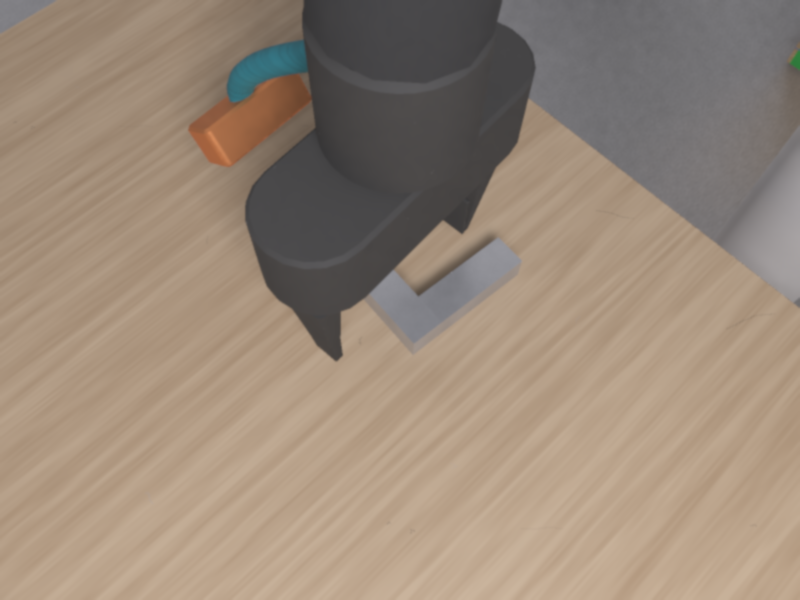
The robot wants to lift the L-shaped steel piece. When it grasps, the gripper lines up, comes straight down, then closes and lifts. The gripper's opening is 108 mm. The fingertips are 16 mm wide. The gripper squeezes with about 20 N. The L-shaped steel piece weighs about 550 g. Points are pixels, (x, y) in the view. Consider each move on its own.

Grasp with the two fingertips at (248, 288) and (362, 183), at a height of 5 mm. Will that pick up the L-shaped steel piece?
No

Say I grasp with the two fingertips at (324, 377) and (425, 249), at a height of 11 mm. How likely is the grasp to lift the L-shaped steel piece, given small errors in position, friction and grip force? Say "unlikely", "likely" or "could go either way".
likely

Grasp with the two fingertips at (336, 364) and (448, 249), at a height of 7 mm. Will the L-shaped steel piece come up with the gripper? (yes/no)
yes

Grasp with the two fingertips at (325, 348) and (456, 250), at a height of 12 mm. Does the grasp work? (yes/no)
yes

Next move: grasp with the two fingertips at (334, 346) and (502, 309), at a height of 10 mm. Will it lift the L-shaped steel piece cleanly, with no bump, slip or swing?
No.

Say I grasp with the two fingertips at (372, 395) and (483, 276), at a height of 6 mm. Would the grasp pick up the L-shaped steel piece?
No
